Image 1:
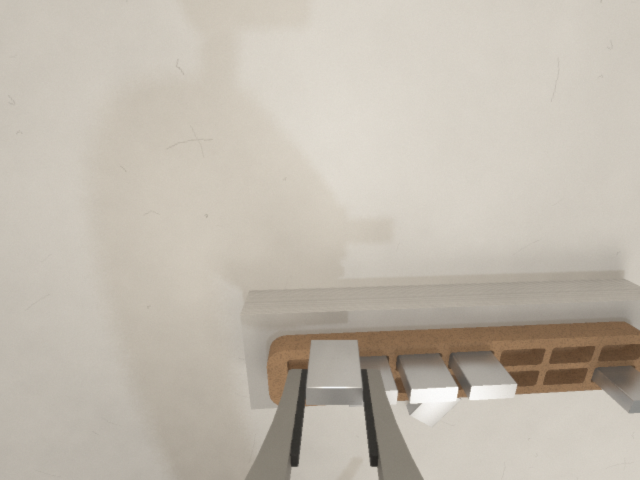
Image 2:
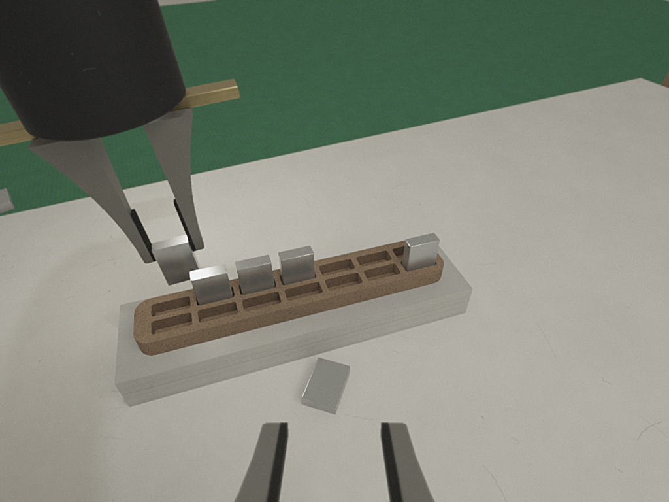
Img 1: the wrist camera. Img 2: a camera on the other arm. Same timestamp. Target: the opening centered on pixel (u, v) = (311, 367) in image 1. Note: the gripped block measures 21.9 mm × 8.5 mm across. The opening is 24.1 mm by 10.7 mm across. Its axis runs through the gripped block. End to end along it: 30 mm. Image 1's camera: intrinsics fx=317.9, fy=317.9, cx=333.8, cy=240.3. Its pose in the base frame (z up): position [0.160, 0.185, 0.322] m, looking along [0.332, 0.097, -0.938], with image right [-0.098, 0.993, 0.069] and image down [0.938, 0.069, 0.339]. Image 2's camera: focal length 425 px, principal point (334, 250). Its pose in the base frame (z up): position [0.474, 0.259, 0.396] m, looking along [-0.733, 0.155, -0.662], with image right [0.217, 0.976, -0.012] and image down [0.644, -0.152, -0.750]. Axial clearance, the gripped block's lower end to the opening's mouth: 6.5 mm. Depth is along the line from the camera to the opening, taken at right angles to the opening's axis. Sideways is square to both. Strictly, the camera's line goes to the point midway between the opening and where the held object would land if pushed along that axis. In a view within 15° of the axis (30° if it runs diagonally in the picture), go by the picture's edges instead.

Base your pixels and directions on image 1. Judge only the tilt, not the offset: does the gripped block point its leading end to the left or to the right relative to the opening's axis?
Right
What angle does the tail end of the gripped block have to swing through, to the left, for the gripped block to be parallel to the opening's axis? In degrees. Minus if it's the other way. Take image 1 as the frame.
-4
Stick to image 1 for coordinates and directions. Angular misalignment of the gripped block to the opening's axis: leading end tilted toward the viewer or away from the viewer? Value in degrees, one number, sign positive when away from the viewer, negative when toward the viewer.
+2
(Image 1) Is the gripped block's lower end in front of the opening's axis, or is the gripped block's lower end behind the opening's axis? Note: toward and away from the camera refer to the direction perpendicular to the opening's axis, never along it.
In front
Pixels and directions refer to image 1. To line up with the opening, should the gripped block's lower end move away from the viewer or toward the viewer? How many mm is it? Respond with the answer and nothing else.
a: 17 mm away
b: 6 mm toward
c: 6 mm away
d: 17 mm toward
a
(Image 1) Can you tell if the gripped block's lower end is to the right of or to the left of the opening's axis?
Right
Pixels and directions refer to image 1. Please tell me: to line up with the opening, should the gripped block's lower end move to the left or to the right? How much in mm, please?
12 mm left
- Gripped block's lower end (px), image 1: (334, 347)
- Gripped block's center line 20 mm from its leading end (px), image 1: (334, 377)
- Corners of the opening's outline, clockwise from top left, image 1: (286, 360), (334, 357), (334, 374), (287, 377)
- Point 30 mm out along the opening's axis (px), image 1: (311, 418)
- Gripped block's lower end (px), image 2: (185, 277)
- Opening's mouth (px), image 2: (170, 306)
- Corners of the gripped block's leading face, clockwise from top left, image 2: (168, 277), (201, 268), (202, 276), (168, 286)
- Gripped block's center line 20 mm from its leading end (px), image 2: (175, 254)
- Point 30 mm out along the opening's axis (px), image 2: (157, 272)
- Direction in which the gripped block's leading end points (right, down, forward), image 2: [0.08, 0.75, 0.66]
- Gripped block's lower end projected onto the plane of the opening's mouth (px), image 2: (187, 283)
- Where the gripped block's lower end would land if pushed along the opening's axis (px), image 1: (333, 338)
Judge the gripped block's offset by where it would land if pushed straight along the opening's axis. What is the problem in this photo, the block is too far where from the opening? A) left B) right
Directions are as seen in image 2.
B
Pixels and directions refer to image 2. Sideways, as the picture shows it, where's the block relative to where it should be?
Too far right
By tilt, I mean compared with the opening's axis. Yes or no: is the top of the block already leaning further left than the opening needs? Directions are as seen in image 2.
yes
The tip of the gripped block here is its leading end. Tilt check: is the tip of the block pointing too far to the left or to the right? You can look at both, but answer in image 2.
right
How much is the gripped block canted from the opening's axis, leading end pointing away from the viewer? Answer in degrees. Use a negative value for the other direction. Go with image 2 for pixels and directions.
-2
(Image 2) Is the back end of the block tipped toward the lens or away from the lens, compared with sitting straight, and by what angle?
Away from the lens, 2°
